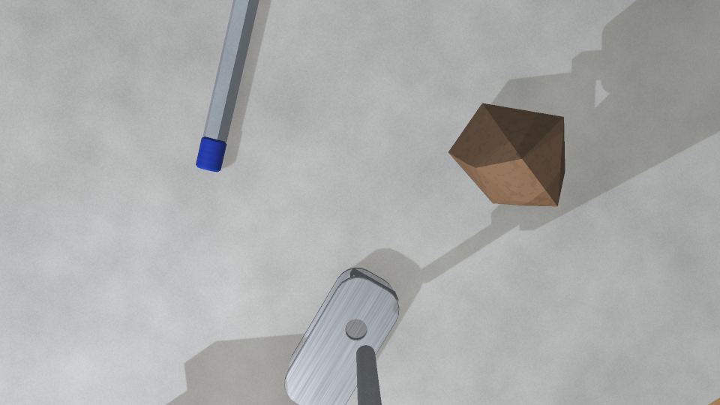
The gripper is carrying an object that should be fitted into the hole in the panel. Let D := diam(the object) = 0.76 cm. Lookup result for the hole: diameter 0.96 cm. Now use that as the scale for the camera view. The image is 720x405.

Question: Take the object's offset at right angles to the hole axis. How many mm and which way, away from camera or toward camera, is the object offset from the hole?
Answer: 1 mm away from the camera.

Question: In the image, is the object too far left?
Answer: No

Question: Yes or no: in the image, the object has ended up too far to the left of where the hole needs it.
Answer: No

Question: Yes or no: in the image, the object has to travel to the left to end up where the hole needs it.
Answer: Yes
